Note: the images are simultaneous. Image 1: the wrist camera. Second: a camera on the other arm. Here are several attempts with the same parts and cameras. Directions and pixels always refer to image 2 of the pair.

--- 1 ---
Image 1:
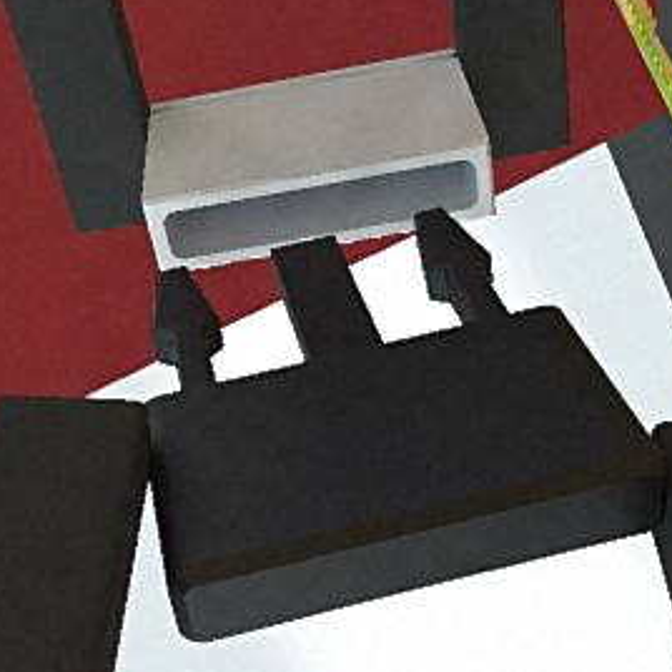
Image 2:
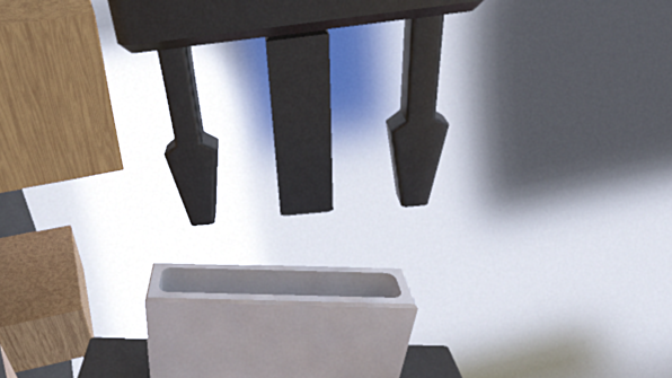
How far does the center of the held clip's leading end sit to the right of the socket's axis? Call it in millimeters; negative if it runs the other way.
+2.2
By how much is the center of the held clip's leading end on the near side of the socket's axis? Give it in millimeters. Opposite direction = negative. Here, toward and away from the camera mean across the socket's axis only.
+2.1
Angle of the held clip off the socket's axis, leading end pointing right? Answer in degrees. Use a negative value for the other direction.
+8
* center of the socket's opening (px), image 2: [279, 282]
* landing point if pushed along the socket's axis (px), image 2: [296, 293]

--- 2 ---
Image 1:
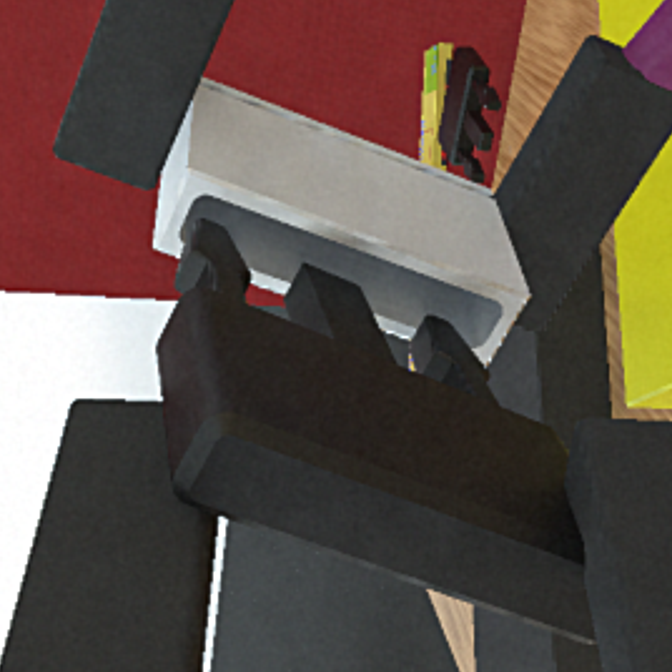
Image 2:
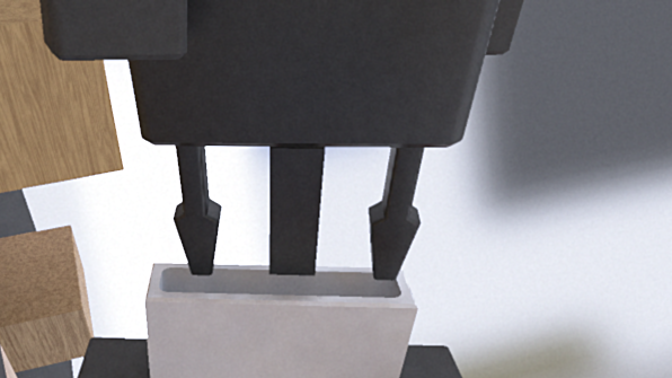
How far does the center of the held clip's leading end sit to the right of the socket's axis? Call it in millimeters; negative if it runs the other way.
+1.4
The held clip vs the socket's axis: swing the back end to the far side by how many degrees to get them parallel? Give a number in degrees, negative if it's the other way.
+9
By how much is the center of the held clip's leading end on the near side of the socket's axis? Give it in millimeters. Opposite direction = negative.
-2.0
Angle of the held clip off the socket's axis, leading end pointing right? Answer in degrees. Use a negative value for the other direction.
+3
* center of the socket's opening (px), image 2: [279, 282]
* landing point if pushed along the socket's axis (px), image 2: [291, 274]

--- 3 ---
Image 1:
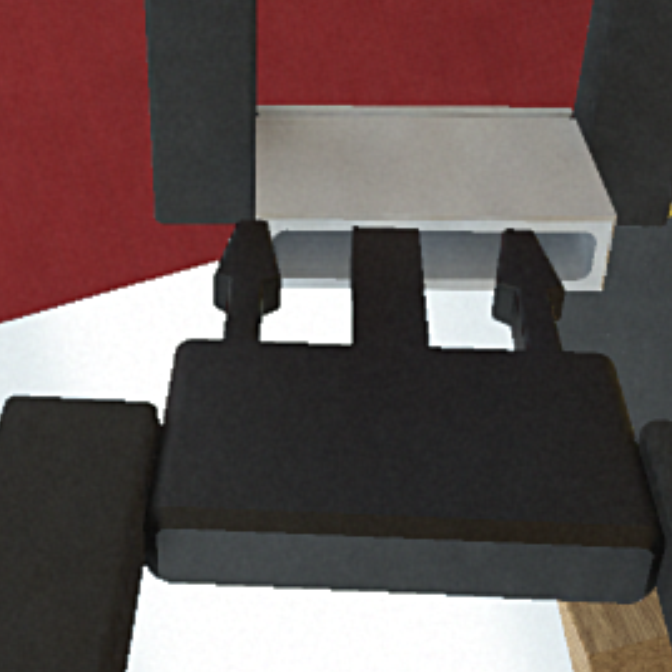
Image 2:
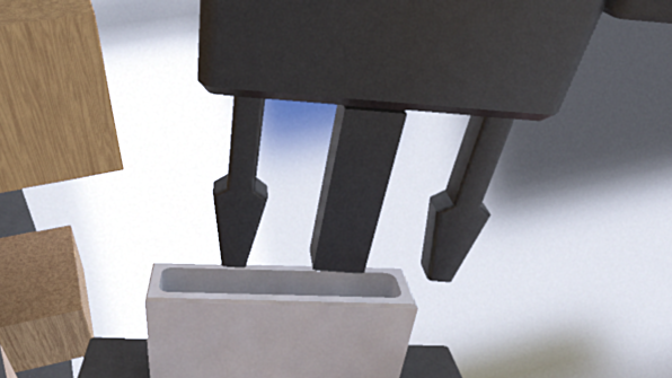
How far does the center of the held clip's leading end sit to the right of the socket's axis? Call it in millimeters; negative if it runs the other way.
+6.5
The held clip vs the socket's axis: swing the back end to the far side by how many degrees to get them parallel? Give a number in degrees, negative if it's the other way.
+1
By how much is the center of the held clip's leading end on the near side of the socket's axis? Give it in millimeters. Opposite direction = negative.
+4.7
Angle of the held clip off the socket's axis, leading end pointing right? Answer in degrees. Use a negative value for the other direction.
-3
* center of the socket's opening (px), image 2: [279, 282]
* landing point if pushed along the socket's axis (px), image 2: [328, 309]
